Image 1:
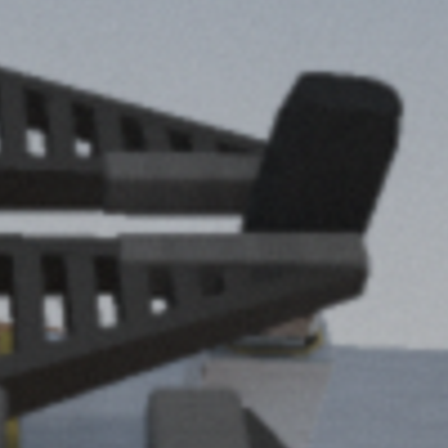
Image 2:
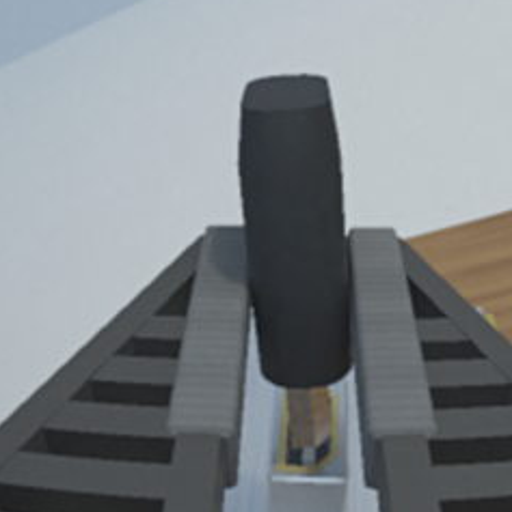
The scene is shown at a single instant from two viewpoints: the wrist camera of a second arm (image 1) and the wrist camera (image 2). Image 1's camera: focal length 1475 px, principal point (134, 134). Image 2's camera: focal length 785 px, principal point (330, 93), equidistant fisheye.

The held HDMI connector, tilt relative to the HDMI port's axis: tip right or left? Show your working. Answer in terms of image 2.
Tip at (311, 411)
30 mm back along its center line: (292, 180)
If it were straight, that would be at (316, 189)
The difference has a component of 24.7 px left
At about 9.87 px/mm, that's 24.7 / 9.87 = 2.5 mm
Its rear end leans asin(2.5 / 30) = 5° that way, so its tip points right
Answer: right
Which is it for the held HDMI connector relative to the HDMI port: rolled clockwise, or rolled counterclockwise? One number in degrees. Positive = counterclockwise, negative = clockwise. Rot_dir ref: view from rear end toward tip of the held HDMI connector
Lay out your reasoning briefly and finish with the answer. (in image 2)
Across its tip, its midline runs from (292, 412) to (330, 410)
Matched to the HDMI port, that would run from (292, 411) to (330, 410)
So it's rolled about 2° counterclockwise
Answer: 2
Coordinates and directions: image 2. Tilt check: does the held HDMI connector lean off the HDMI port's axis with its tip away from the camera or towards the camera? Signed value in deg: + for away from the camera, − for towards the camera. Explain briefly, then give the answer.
Tip at (311, 411)
30 mm back along its center line: (292, 180)
If it were straight, that would be at (316, 189)
The difference has a component of 9.5 px away from the camera
At about 4.31 px/mm, that's 9.5 / 4.31 = 2.2 mm
Its rear end leans asin(2.2 / 30) = 4° that way, so its tip points towards the camera
Answer: -4
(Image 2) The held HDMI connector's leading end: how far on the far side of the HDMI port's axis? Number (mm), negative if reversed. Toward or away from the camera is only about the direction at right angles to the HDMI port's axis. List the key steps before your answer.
Image 2: tip at (311, 411), HDMI port at (309, 423)
Image 1: tip at (269, 325), HDMI port at (267, 335)
Let g be the gap along the axis, d the offset away from image 2's camera, and s the offset to the right in image 2
s ≈ 0.1 mm
In image 2 it looks 1.5 mm out along the axis: 0.72 g + 0.69 d = 1.5
In image 1 it looks 0.0 mm across the axis (right is positive): 0.94 d + 0.35 s = 0.0
Solving: g = 2.1 mm, d = 0.0 mm
Answer: 0.0
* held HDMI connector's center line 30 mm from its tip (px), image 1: (329, 153)
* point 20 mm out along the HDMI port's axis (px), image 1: (297, 232)
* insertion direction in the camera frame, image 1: [-0.15, 0.78, 0.61]
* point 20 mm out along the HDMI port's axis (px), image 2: (312, 289)
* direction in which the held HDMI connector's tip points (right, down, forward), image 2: [0.05, 0.96, 0.26]
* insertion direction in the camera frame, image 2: [-0.03, 0.94, 0.33]
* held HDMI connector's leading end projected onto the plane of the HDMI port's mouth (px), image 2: (311, 424)
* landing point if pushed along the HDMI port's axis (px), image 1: (266, 336)
